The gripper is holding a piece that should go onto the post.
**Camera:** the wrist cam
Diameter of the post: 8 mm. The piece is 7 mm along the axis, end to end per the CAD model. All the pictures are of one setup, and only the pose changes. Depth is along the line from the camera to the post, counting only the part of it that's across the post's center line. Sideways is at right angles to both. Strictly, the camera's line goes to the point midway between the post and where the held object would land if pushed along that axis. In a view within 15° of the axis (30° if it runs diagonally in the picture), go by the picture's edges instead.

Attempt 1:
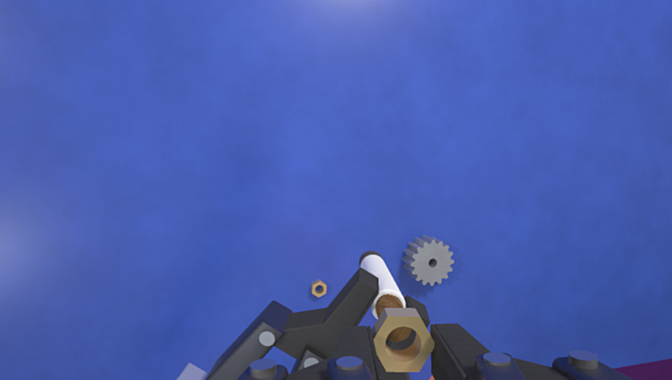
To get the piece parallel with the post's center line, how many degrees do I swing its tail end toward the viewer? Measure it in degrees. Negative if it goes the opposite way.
0
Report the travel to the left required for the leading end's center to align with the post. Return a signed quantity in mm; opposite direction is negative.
0.0
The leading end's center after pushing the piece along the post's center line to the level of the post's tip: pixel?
(396, 327)

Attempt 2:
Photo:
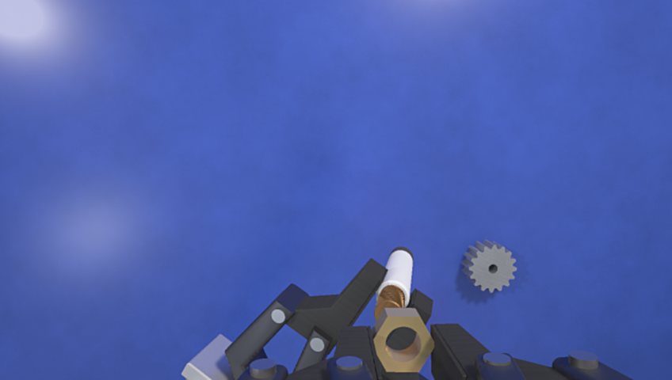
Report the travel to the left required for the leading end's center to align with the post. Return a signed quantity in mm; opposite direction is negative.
+3.5
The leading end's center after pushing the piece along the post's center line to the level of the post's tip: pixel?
(400, 320)

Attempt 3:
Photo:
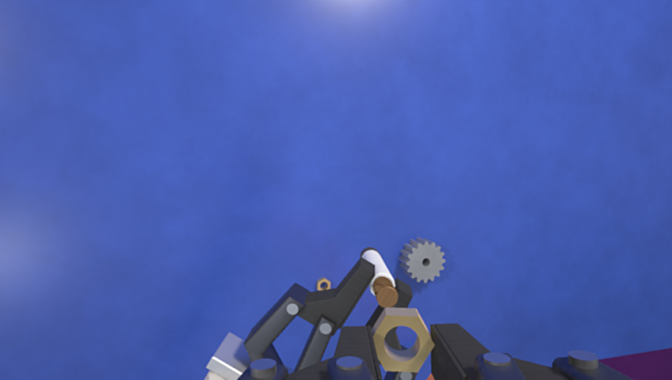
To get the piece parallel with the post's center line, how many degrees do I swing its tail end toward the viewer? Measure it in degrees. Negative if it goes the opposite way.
-3
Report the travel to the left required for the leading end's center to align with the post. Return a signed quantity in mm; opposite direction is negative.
-0.7
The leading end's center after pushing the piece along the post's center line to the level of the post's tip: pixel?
(380, 284)

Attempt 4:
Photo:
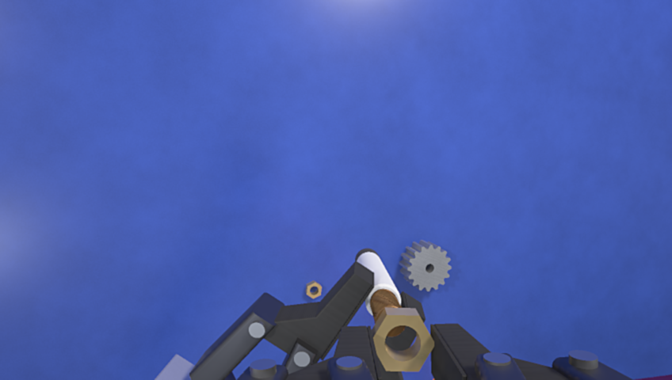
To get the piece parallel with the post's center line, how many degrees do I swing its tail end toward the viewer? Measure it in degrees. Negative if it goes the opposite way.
-2
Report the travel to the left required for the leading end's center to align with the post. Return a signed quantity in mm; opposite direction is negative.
+0.8
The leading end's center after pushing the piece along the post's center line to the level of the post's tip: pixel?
(399, 333)

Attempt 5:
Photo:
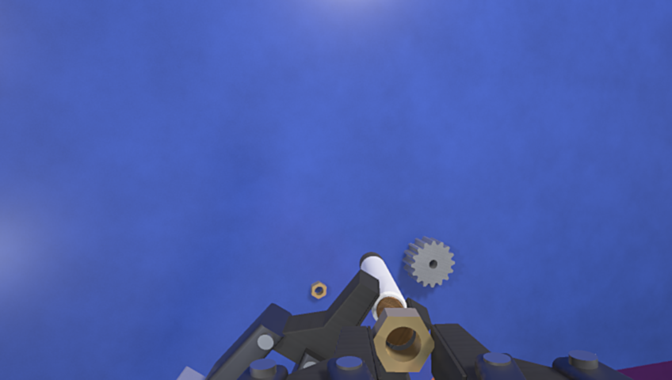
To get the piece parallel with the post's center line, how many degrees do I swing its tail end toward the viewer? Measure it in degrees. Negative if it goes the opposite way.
0
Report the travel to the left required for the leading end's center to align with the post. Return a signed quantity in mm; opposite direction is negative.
0.0
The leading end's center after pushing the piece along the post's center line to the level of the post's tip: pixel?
(398, 330)

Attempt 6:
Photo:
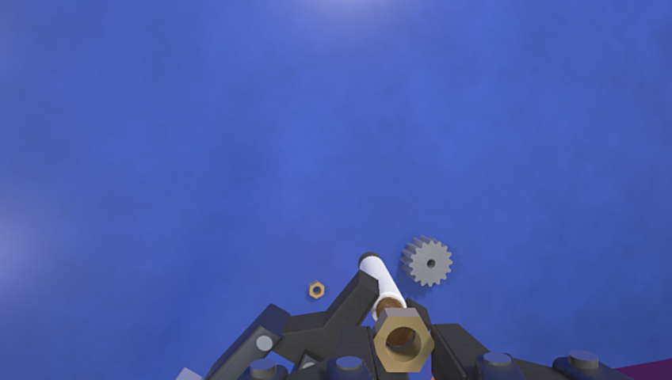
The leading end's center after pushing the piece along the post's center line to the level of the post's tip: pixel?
(398, 331)

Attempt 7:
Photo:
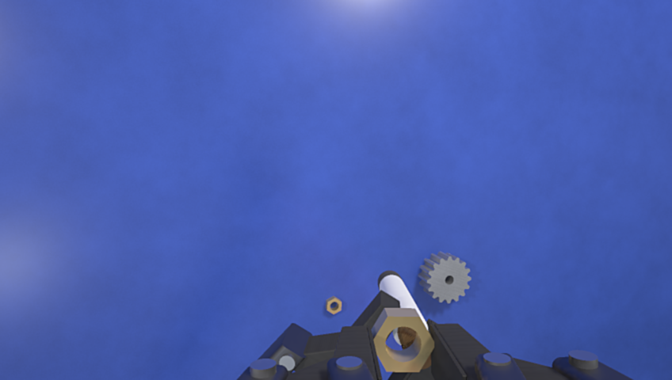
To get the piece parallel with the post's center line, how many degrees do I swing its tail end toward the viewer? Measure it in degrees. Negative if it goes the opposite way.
+2
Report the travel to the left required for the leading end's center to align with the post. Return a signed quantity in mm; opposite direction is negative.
-3.1
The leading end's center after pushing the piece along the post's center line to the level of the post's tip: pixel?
(398, 331)
